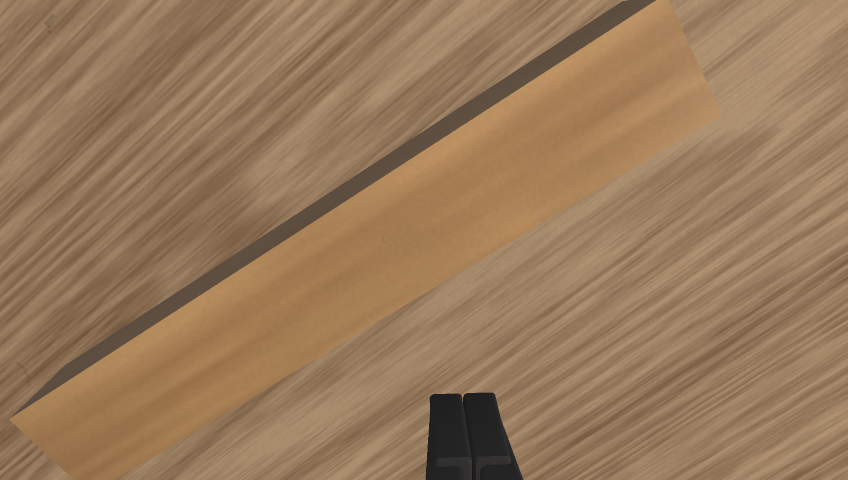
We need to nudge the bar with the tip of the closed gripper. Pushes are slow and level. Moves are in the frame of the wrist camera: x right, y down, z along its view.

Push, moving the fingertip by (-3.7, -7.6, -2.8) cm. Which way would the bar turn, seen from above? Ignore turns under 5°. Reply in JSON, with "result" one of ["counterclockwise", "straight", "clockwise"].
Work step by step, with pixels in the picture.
The push goes from (462, 418) to (256, 28).
In the picture, it goes mostly up.
The center of mass is at (344, 258).
The push's line passes right of the center of mass.
Pushing up, right of the center of mass, turns it counterclockwise.
Answer: {"result": "counterclockwise"}

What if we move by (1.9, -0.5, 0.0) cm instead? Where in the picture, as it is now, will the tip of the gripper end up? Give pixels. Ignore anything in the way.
(550, 396)

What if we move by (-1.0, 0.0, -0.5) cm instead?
(418, 426)
